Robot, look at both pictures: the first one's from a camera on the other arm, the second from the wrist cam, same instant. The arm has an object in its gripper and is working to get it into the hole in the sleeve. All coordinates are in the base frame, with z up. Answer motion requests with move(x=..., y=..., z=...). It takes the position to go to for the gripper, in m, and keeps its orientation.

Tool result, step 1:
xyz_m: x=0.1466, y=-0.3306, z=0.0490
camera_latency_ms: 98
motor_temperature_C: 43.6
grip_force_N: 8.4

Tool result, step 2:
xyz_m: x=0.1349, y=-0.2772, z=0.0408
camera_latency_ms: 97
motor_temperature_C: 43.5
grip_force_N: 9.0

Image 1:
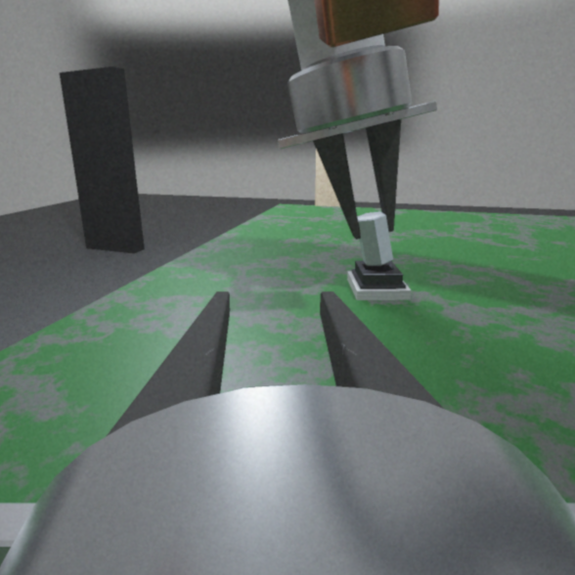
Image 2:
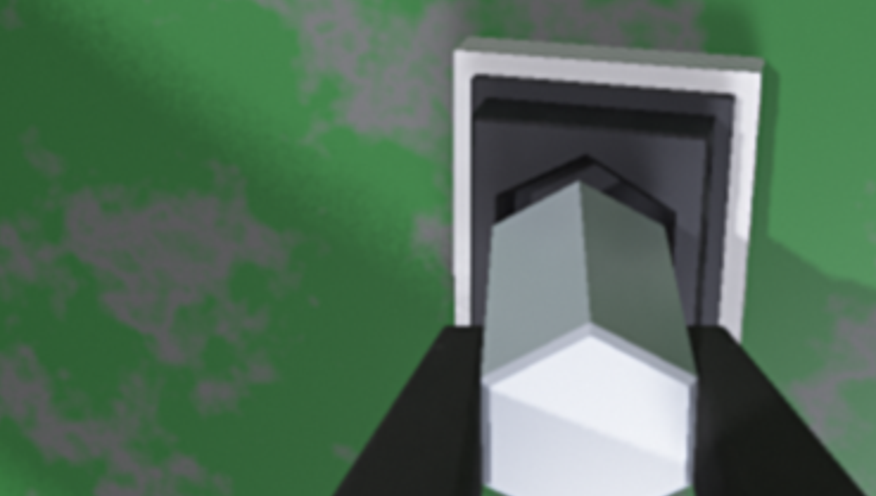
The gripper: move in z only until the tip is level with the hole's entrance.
move(x=0.1349, y=-0.2772, z=0.0365)
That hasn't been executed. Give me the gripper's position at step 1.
x=0.1466, y=-0.3306, z=0.0490
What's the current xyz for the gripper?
x=0.1349, y=-0.2772, z=0.0408
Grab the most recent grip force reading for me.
9.0 N
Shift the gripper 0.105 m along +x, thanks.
move(x=0.2399, y=-0.2772, z=0.0408)
